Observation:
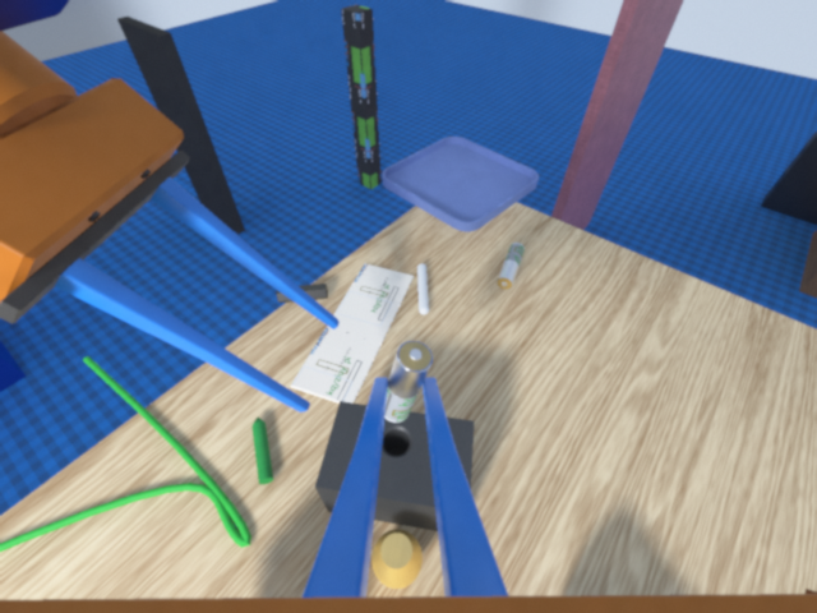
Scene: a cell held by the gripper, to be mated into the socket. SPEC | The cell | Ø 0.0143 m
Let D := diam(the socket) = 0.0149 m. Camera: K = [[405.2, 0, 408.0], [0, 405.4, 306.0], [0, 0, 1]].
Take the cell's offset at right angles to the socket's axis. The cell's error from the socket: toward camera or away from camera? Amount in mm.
Away from camera, 3.2 mm.
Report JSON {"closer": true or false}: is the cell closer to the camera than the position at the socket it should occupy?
{"closer": false}
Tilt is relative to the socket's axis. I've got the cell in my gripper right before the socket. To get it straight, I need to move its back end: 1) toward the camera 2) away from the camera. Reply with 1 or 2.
2
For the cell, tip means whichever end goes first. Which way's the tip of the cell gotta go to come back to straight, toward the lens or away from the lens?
Toward
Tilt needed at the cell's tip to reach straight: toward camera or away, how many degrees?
Toward, 3°
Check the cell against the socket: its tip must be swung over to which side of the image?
Right
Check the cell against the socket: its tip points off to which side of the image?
Left
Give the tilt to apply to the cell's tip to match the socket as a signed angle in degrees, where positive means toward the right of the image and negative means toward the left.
+10°
